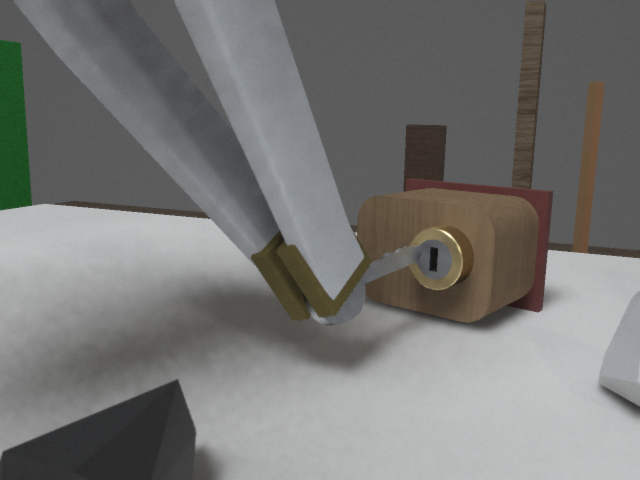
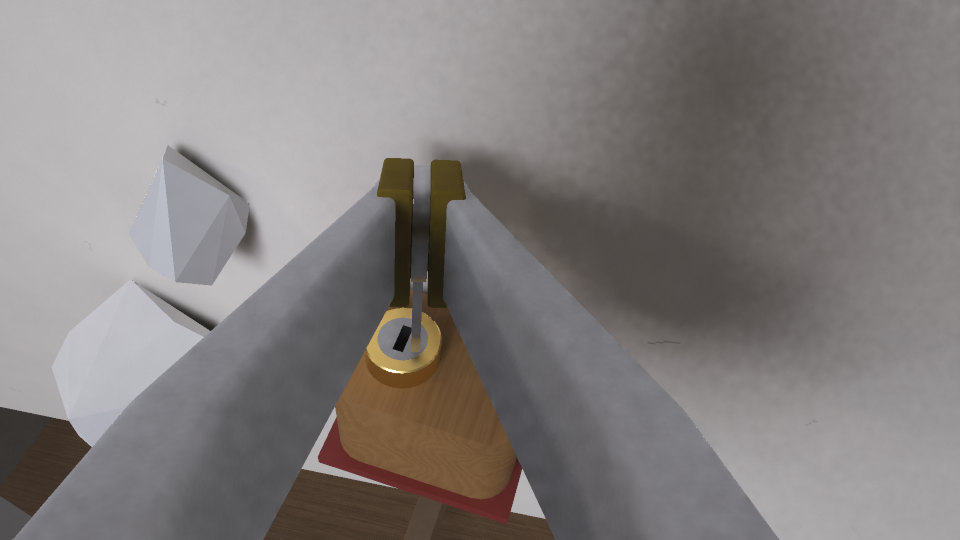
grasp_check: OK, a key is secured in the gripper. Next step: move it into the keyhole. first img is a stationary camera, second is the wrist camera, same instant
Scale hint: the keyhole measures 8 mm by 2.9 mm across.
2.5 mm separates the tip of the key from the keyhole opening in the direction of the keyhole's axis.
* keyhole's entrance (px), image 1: (433, 259)
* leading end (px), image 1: (418, 248)
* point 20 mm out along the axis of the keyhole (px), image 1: (400, 269)
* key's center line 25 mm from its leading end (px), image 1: (374, 265)
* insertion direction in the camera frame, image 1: [0.64, -0.14, 0.76]
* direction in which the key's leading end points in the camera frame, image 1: [0.63, -0.19, 0.75]
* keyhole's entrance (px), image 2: (402, 338)
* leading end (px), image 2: (415, 348)
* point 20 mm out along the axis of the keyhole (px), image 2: (402, 293)
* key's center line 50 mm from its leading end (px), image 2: (421, 207)
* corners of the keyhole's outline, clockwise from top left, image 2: (403, 325), (413, 328), (402, 352), (392, 349)
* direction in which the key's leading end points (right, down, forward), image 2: [-0.08, 0.67, 0.74]
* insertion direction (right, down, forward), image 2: [-0.08, 0.62, 0.78]
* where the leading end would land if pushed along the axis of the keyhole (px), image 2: (415, 353)
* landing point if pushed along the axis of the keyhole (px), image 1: (421, 247)
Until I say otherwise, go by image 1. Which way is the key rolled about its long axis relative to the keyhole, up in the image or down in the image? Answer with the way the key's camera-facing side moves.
up
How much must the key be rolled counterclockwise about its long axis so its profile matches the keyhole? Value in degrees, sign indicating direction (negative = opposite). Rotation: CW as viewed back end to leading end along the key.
-18
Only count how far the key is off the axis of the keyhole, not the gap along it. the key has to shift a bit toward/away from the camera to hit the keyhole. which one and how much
toward, 3.0 mm
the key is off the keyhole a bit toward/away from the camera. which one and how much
away, 3.0 mm
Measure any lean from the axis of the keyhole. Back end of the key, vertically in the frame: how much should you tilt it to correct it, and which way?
3°, up
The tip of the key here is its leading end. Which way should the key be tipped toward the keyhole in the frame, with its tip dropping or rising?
dropping
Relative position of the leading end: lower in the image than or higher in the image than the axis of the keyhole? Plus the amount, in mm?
higher, 4.8 mm
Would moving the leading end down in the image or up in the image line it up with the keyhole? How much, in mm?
down, 4.8 mm
